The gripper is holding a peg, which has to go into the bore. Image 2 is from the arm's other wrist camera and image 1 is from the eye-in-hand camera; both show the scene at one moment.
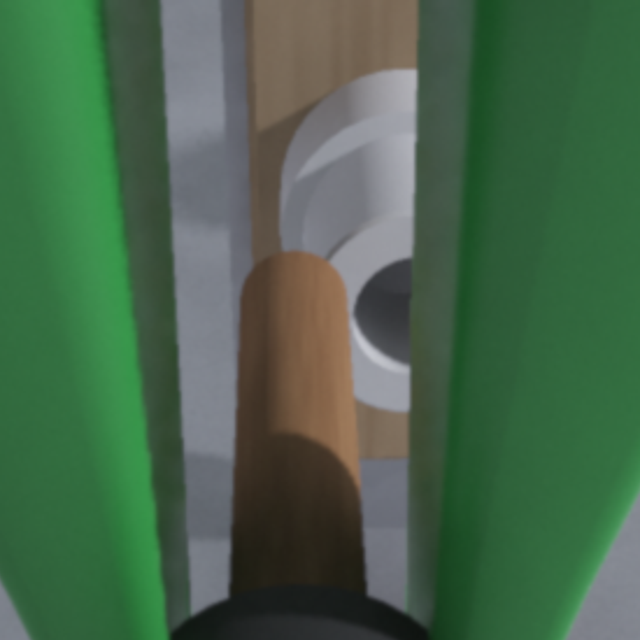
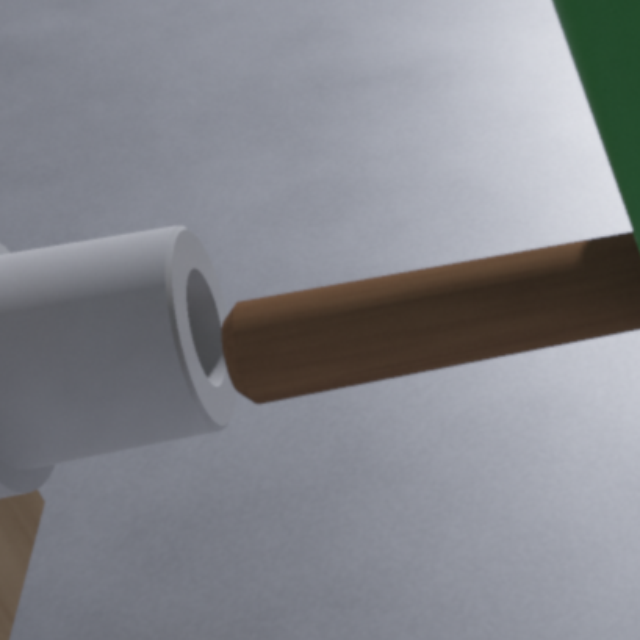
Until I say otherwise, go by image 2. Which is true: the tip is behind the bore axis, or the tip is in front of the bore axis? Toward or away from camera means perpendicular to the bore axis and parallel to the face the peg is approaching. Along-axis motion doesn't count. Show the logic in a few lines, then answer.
Image 2: tip at (233, 355), bore at (206, 327)
Image 1: tip at (293, 294), bore at (417, 316)
Let g be the gap along the axis, d the offset away from image 2's camera, and s the offset downward in image 2
s ≈ 2.8 mm
In image 2 it looks 1.5 mm out along the axis: 0.97 g + 0.24 d = 1.5
In image 1 it looks -9.5 mm across the axis (right is positive): 0.69 d - 0.72 s = -9.5
Solving: g = 4.2 mm, d = -10.8 mm
Final answer: In front

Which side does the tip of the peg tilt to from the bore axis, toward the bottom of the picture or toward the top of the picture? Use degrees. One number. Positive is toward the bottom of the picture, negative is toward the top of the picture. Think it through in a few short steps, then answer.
Tip at (233, 355)
30 mm back along its center line: (596, 287)
If it were straight, that would be at (596, 287)
The difference has a component of 0.0 px toward the top of the picture
At about 11.57 px/mm, that's 0.0 / 11.57 = 0.0 mm
Its rear end leans asin(0.0 / 30) = 0° that way
Final answer: 0

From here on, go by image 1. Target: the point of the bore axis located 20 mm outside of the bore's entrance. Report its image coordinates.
(433, 439)

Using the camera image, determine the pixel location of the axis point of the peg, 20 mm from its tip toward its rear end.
(295, 419)

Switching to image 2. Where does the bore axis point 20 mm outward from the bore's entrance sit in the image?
(432, 286)

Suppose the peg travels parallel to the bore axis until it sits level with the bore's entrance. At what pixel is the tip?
(178, 366)

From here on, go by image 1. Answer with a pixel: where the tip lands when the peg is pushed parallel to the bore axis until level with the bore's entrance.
(293, 271)

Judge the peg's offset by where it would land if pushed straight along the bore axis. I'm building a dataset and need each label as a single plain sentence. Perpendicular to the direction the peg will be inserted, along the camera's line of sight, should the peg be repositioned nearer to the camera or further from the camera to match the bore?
It should be repositioned further from the camera.

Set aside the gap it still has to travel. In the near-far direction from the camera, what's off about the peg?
It's too near the camera.

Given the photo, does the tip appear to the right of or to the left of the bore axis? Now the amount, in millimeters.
9.9 mm left

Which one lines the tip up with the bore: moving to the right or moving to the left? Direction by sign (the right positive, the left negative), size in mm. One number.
+9.9
